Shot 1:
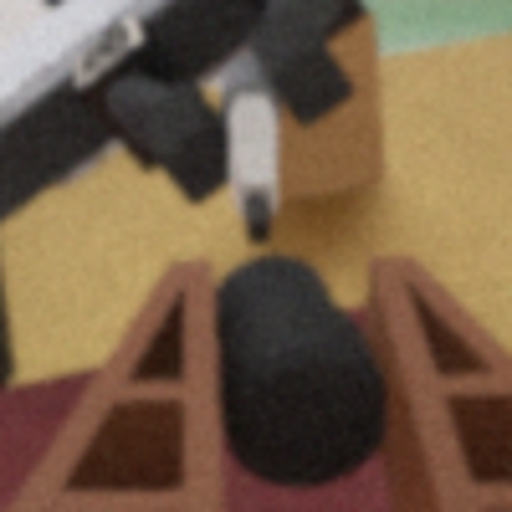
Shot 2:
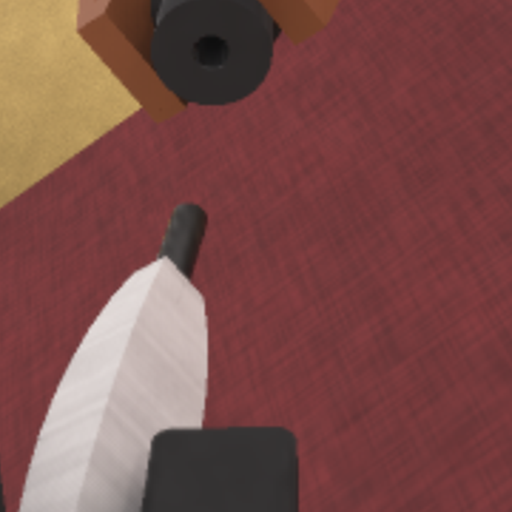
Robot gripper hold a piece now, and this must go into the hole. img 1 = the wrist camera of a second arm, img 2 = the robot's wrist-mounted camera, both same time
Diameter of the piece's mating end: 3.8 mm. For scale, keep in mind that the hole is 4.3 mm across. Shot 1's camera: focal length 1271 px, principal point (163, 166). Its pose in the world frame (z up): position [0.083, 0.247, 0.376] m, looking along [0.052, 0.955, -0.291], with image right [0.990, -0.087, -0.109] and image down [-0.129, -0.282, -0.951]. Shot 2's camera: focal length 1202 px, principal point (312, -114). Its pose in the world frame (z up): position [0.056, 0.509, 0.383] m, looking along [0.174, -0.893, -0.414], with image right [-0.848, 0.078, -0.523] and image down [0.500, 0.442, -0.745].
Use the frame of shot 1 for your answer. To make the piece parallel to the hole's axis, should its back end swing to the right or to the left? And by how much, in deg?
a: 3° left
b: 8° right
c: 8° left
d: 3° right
c
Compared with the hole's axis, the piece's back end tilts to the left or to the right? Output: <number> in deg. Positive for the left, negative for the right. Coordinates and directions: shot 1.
-8
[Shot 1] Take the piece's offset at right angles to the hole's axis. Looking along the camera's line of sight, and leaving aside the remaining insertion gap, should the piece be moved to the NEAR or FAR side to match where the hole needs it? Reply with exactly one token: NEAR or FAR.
NEAR
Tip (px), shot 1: (259, 234)
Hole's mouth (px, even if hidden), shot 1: (270, 309)
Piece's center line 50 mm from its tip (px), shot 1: (249, 100)
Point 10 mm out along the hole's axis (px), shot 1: (256, 269)
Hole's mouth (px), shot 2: (211, 52)
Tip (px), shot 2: (190, 216)
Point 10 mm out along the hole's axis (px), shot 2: (205, 93)
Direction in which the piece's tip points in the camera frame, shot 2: [0.11, -0.40, 0.91]
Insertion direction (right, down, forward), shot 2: [-0.01, -0.34, 0.94]
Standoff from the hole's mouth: 27 mm
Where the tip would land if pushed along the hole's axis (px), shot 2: (209, 87)
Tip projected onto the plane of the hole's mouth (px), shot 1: (295, 333)
